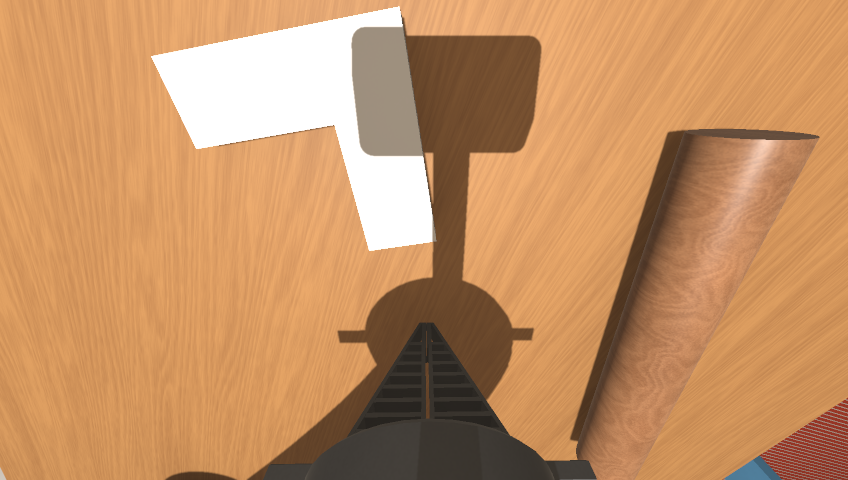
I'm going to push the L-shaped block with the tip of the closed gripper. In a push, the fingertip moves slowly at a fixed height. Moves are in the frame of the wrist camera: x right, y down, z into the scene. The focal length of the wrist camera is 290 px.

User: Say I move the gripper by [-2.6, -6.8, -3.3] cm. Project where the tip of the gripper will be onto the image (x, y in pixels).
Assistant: [365, 193]

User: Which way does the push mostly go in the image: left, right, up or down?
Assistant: up

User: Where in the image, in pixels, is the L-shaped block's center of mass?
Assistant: [335, 126]

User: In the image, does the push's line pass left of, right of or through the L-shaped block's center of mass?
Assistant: Through it

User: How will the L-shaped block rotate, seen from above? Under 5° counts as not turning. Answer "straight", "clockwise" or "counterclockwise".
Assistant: straight
